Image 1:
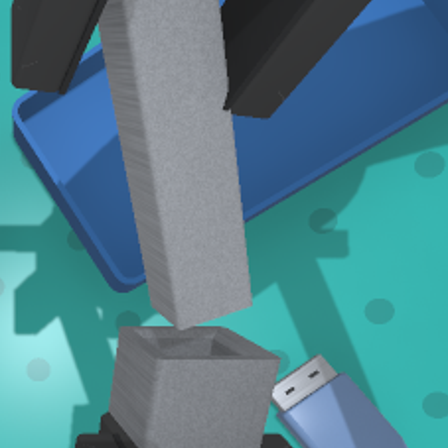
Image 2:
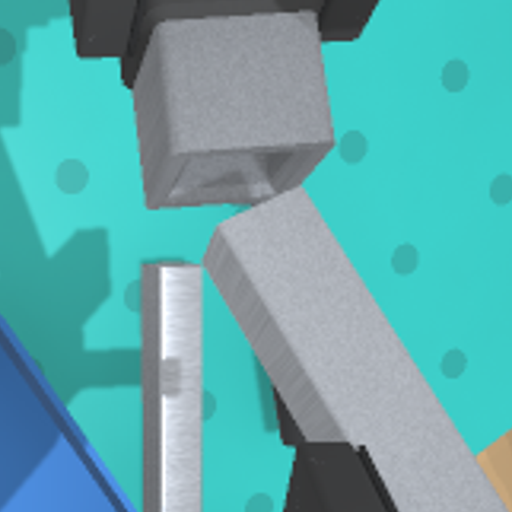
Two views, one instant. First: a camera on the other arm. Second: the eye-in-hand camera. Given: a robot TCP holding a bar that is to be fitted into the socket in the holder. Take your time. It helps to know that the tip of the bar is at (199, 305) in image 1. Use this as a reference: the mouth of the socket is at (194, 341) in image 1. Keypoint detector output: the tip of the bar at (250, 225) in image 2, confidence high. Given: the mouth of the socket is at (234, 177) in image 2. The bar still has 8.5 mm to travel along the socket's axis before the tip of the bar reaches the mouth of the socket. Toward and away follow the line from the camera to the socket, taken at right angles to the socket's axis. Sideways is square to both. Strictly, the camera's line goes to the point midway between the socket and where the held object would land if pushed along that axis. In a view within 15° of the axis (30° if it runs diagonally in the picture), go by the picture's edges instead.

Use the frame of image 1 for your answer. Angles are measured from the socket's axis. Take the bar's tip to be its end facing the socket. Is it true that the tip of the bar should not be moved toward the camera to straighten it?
No
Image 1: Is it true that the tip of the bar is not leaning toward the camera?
Yes
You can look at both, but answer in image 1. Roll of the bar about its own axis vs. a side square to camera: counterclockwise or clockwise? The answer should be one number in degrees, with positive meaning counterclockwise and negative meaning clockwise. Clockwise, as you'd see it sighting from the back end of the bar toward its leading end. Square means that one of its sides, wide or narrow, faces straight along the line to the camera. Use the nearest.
+21
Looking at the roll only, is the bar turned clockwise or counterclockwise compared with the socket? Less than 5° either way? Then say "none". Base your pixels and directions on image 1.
none
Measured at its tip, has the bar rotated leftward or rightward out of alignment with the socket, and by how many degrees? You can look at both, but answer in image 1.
Rightward, 15°
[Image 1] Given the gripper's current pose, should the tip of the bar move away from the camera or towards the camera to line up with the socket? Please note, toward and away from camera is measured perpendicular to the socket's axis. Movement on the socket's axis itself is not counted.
Away
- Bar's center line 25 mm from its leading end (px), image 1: (182, 191)
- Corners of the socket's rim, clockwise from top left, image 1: (142, 331), (214, 331), (251, 353), (171, 353)
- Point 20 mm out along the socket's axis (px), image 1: (211, 248)
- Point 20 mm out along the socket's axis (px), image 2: (250, 298)
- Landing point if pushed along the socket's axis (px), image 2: (243, 174)
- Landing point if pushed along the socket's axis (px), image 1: (192, 343)
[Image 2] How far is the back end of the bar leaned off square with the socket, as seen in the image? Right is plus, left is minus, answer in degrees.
22°
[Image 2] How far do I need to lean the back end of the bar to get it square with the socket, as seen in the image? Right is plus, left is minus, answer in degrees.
-22°
